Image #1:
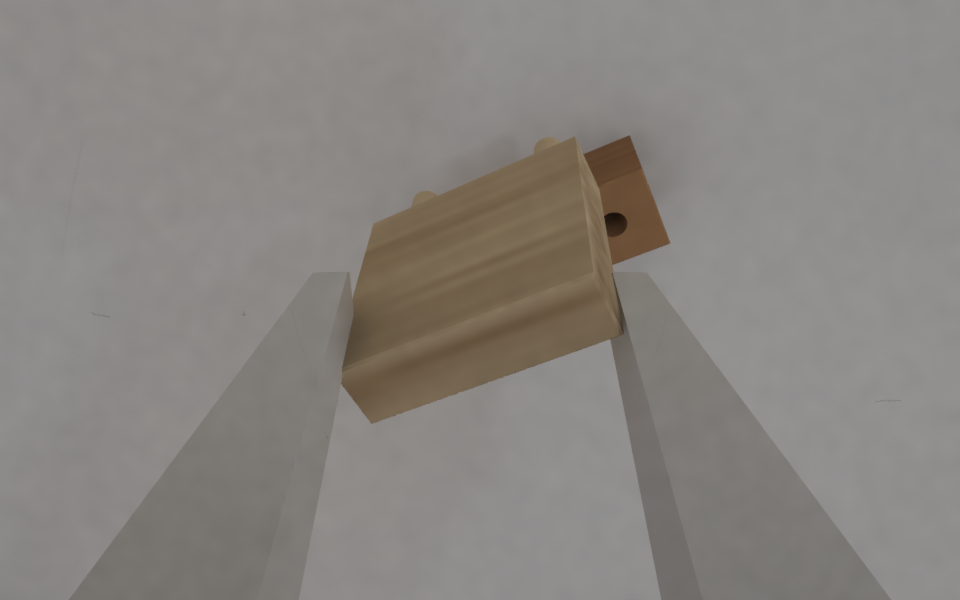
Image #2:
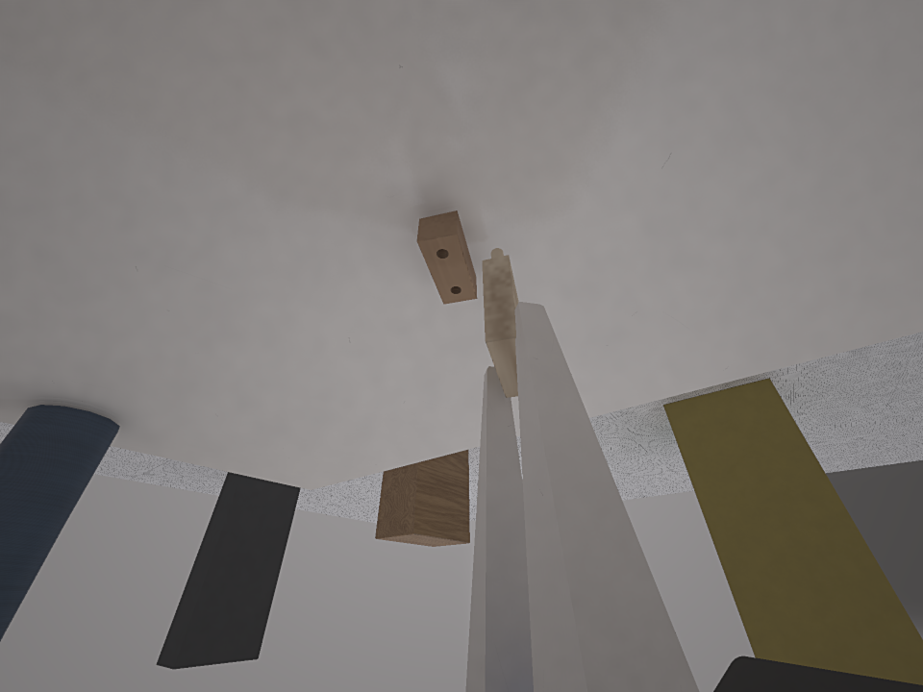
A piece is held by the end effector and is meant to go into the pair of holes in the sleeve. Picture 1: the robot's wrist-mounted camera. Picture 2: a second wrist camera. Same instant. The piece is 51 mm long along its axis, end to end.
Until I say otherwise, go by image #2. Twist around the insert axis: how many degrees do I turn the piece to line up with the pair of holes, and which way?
2°, clockwise

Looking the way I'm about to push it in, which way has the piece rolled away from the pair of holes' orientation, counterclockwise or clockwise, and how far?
Counterclockwise, 2°.

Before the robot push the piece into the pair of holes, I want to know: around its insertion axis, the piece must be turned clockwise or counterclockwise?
Clockwise

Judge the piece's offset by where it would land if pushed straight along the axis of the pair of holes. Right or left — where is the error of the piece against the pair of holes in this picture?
Right

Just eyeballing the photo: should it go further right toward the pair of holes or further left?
It should go further left.

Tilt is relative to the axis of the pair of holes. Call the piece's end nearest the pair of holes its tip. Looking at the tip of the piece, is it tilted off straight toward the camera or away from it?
Away

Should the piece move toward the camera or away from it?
away

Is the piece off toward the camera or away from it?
toward

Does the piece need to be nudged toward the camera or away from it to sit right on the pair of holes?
Away from it

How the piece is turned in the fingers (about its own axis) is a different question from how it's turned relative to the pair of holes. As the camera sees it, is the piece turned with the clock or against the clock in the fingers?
against

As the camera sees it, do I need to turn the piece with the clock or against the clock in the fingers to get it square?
with
